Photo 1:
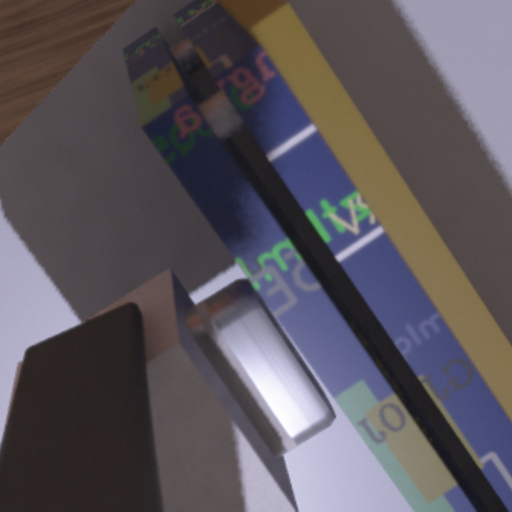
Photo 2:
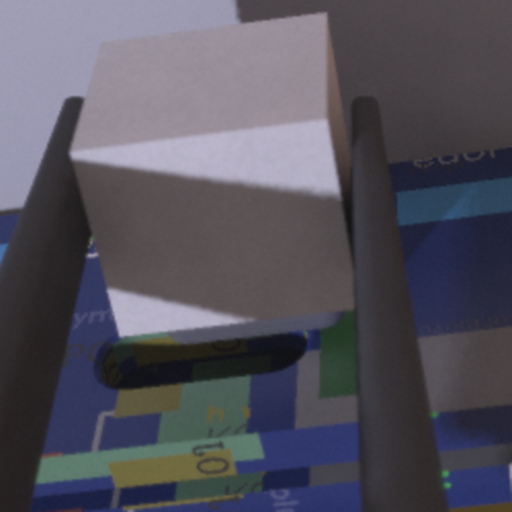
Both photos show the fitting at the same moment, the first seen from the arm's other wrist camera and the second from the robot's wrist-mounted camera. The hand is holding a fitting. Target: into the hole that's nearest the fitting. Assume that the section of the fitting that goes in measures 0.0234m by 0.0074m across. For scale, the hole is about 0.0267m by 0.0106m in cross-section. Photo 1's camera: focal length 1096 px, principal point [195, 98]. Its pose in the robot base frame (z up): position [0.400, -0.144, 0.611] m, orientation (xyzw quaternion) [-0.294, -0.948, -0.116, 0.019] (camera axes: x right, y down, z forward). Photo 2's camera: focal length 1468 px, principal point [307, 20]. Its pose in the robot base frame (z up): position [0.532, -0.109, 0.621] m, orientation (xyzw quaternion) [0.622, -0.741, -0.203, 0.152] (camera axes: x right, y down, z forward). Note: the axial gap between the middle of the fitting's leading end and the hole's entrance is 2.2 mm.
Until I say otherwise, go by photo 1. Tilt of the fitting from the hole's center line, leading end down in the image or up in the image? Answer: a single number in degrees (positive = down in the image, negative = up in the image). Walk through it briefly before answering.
Leading end at [291, 347]
20 mm back along its center line: [164, 426]
If it were straight, that would be at [166, 432]
The difference has a component of 6.1 px up in the image
At about 7.77 px/mm, that's 6.1 / 7.77 = 0.8 mm
Its back end leans asin(0.8 / 20) = 2° that way, so its leading end points down in the image
Final answer: 2
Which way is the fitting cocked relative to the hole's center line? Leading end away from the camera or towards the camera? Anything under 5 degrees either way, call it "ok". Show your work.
Leading end at [291, 347]
20 mm back along its center line: [164, 426]
If it were straight, that would be at [166, 432]
The difference has a component of 0.5 px away from the camera
At about 1.66 px/mm, that's 0.5 / 1.66 = 0.3 mm
Its back end leans asin(0.3 / 20) = 1° that way, so its leading end points towards the camera
Final answer: ok
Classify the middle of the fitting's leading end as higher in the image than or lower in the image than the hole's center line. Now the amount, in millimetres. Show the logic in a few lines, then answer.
Leading end at [291, 347], hole at [338, 386]
Gap along the axis ≈ 2.2 mm
Pushed straight in, it lands at [305, 338]
Its miss has a component of 58.0 px up in the image
Scale that way ≈ 7.87 px/mm
Offset = 58.0 / 7.87 = 7.4 mm
Final answer: Higher, 7.4 mm
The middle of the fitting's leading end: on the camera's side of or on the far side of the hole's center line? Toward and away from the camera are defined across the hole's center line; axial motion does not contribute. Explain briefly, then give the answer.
Photo 1: leading end at [291, 347], hole at [338, 386]
Photo 2: leading end at [256, 317], hole at [202, 348]
Let g be the gap along the axis, d the offset away from photo 1's camera, and s the offset downward in photo 1
s ≈ -7.4 mm
In photo 1 it looks 2.4 mm out along the axis: 1.0 g - 0.07 d = 2.4
In photo 2 it looks 1.6 mm out along the axis: 0.77 g + 0.63 d - 0.14 s = 1.6
Solving: g = 2.3 mm, d = -1.9 mm
Final answer: Camera's side
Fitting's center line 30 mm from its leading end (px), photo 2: [213, 115]
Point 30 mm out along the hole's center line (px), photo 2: [147, 154]
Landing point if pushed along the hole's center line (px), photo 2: [260, 331]
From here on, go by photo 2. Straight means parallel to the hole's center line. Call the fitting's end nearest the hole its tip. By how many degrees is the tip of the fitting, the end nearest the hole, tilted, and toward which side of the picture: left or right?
2° to the left
